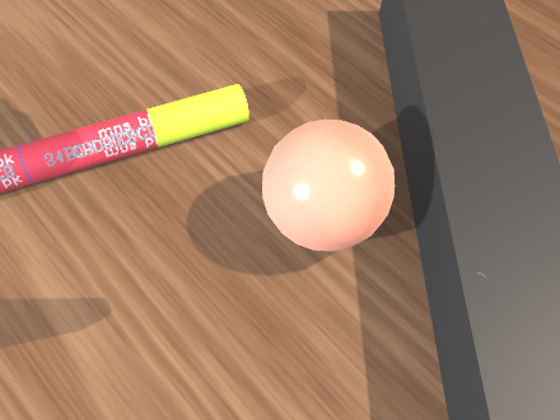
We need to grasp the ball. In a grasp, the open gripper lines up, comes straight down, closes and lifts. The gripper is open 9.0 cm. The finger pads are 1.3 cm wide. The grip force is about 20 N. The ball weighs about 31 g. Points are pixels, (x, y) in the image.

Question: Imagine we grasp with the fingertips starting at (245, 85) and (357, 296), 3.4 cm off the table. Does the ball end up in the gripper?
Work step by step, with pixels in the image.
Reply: Way in: clear.
The fingers overlap it by 1.1 cm from their tips.
They meet a corner or a slope.
That's too steep for friction to hold.
Answer: No
